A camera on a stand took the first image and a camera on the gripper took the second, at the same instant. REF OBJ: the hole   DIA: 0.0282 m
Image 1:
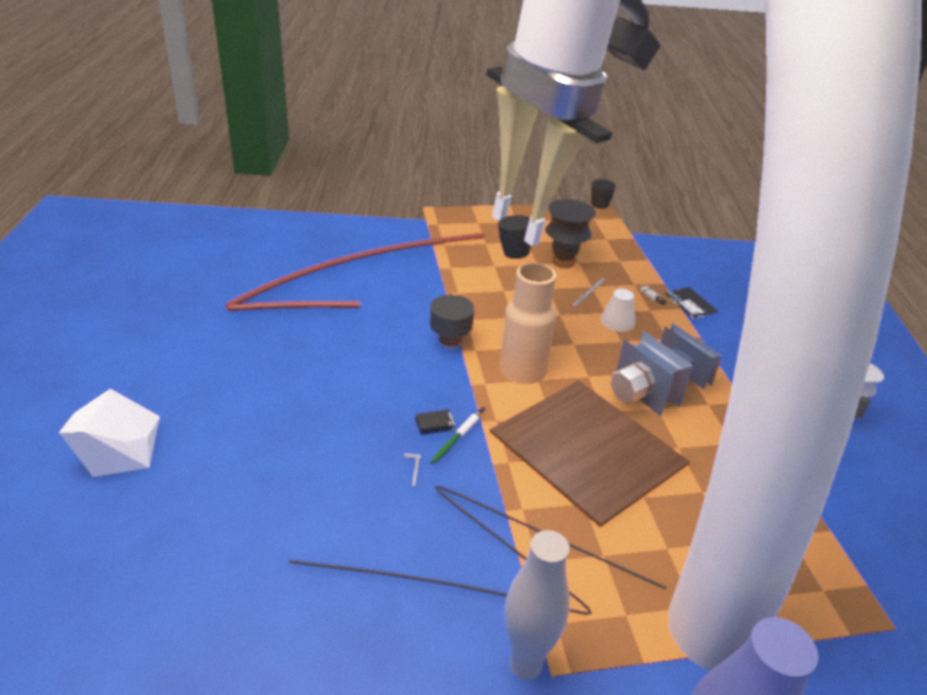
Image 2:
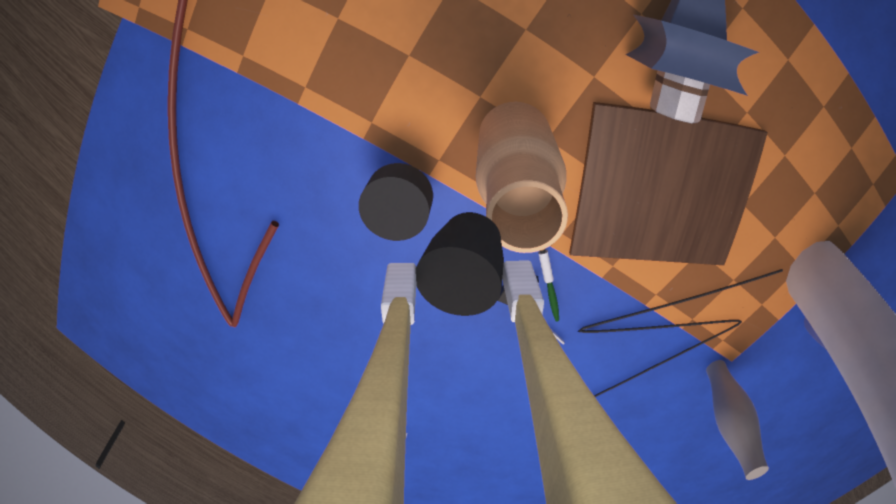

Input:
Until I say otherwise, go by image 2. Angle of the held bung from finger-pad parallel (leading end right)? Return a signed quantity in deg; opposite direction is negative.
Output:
14.2

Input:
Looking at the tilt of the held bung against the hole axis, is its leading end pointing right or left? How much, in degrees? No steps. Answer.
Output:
8.2° right

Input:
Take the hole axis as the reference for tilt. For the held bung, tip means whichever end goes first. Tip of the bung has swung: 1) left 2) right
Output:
2

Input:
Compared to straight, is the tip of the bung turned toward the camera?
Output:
Yes

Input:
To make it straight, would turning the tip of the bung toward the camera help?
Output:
No

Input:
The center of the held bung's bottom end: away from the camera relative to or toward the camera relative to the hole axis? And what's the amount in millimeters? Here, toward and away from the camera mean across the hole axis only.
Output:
2 mm away

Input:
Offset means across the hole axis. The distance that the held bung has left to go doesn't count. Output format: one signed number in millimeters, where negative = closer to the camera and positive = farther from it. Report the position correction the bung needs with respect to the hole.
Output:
-2
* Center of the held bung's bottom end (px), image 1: (516, 253)
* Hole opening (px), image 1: (536, 272)
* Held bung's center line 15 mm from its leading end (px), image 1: (516, 236)
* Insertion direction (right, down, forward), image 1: [-0.06, 0.79, 0.61]
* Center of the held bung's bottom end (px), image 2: (472, 236)
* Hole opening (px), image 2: (527, 218)
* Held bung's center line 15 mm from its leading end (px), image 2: (464, 260)
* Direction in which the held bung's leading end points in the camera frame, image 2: [0.21, -0.60, 0.78]
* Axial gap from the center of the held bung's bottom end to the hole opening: 10 mm
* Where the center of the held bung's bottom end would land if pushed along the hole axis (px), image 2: (473, 224)
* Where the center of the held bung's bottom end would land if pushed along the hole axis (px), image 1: (515, 263)
